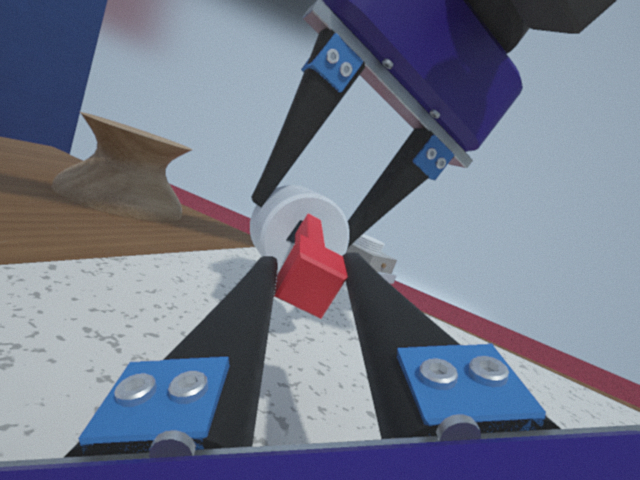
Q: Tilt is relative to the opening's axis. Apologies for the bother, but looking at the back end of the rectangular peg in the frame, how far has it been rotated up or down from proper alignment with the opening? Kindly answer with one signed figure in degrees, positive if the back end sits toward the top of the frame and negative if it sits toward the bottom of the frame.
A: -3°

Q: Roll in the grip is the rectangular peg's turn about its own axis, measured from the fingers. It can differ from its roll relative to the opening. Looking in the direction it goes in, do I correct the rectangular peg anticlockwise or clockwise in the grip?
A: anticlockwise

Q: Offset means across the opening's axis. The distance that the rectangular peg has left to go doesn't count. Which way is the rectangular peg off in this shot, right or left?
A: It's off to the right.

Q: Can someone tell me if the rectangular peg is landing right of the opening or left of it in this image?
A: It's landing right of it.

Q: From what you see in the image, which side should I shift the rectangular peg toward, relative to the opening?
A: The left

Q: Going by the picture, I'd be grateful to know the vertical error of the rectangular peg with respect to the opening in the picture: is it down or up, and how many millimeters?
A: Up, 4 mm

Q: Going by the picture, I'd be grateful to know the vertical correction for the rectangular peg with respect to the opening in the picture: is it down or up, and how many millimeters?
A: Down, 4 mm

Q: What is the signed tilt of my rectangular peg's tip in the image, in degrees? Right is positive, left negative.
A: 17°

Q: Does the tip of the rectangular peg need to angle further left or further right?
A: Further left

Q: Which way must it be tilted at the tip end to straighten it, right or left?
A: left

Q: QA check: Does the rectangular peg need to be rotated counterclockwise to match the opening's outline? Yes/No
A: No

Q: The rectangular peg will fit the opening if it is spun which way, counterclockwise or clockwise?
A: clockwise

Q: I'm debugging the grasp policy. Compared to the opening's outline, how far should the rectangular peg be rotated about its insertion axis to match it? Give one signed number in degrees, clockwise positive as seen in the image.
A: 9°
